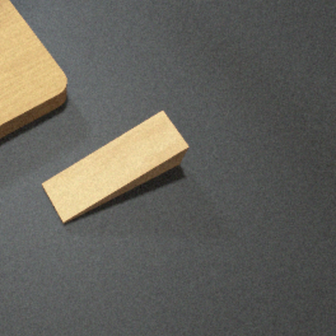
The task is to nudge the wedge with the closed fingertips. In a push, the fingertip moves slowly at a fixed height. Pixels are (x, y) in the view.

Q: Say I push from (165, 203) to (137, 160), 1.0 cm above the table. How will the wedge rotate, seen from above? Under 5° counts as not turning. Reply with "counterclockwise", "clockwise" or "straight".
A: counterclockwise
